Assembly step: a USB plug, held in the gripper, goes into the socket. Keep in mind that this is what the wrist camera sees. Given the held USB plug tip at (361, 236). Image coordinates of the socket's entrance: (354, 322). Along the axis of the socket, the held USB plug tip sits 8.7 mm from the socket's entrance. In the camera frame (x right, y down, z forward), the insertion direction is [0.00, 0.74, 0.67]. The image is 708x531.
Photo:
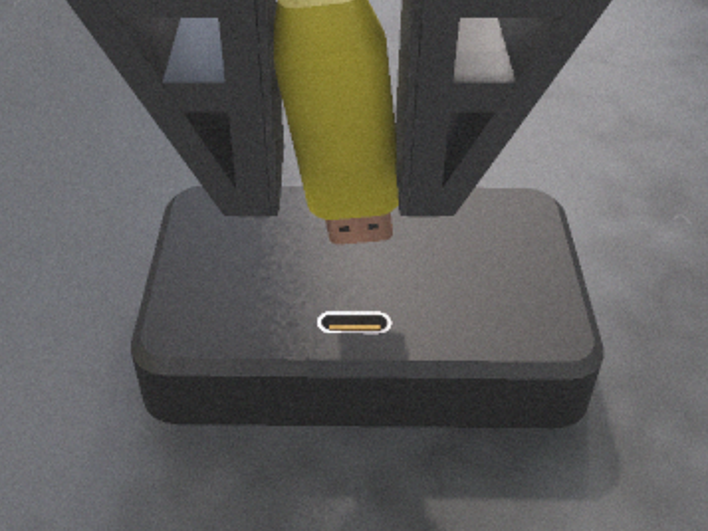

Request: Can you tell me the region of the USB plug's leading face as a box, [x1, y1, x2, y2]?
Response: [329, 226, 393, 245]
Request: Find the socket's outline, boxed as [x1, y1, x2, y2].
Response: [321, 314, 388, 331]
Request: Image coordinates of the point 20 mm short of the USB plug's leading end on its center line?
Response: (342, 125)
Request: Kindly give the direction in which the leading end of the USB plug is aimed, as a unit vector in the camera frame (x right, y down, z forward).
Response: [0.13, 0.61, 0.78]
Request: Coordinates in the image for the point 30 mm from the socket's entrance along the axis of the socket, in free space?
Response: (357, 131)
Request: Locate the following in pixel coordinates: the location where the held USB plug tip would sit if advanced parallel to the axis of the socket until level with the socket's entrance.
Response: (360, 284)
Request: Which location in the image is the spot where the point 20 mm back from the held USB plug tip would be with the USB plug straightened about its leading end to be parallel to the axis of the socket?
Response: (364, 104)
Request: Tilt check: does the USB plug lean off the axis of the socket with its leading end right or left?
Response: Right
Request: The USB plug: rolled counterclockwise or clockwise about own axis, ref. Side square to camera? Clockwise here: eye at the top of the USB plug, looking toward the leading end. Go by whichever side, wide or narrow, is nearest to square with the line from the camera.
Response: Clockwise
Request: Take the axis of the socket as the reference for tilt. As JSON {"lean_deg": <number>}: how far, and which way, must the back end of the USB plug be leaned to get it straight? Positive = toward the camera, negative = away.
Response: {"lean_deg": -10}
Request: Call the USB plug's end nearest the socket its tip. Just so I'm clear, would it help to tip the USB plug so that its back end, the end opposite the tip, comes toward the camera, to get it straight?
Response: No
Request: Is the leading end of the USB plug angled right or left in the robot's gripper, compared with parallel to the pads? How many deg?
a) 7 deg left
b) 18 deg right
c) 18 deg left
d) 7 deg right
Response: d
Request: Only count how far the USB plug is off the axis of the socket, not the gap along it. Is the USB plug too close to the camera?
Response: No.
